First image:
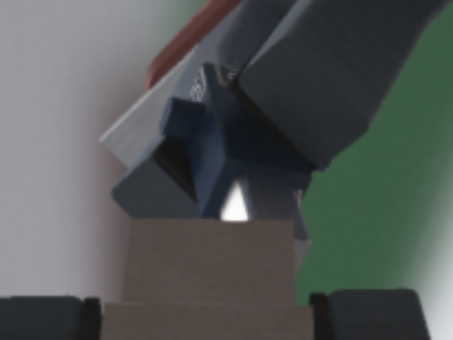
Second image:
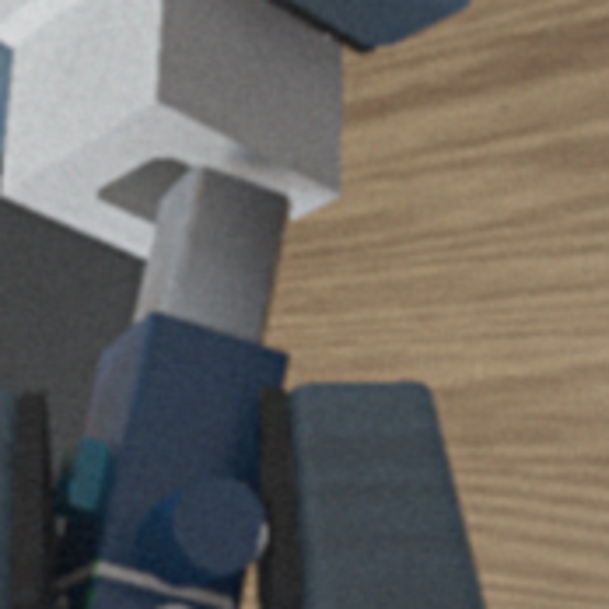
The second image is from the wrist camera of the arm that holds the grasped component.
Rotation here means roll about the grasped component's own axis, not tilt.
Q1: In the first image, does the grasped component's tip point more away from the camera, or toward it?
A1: Toward
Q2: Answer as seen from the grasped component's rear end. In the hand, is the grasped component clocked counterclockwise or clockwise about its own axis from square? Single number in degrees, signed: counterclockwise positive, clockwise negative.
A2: -20
